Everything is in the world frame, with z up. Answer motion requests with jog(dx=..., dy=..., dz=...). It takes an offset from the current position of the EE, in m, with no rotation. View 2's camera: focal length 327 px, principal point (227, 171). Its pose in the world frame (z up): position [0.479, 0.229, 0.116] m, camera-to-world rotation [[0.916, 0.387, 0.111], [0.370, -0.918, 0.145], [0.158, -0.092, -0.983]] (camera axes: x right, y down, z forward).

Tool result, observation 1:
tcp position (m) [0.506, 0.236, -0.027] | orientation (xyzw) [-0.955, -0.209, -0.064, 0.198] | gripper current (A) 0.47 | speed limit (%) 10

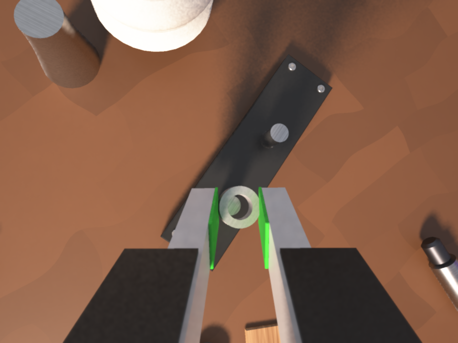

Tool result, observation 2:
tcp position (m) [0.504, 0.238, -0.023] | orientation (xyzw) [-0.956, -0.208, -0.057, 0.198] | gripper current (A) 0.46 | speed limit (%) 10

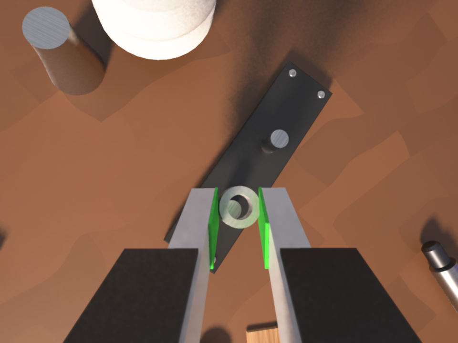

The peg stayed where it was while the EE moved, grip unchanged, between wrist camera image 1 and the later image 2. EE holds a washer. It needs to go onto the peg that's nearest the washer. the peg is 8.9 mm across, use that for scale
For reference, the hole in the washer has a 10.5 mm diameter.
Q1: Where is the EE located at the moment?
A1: [0.504, 0.238, -0.023]
